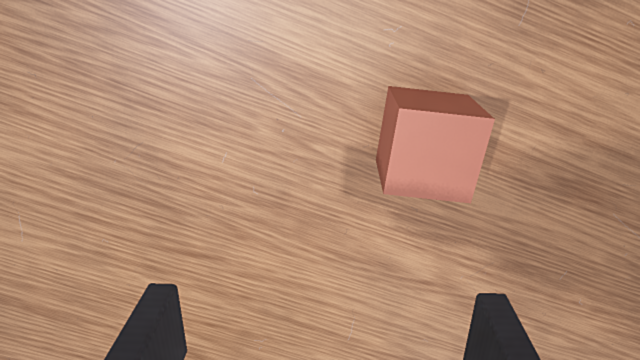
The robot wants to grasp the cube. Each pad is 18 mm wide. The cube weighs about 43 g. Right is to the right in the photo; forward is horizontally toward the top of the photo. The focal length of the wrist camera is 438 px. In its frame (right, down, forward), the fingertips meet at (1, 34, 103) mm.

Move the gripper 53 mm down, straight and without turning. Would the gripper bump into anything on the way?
No

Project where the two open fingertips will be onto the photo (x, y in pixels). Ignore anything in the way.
(230, 209) and (425, 214)

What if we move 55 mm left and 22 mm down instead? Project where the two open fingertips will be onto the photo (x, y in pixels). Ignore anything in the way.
(17, 259) and (251, 265)
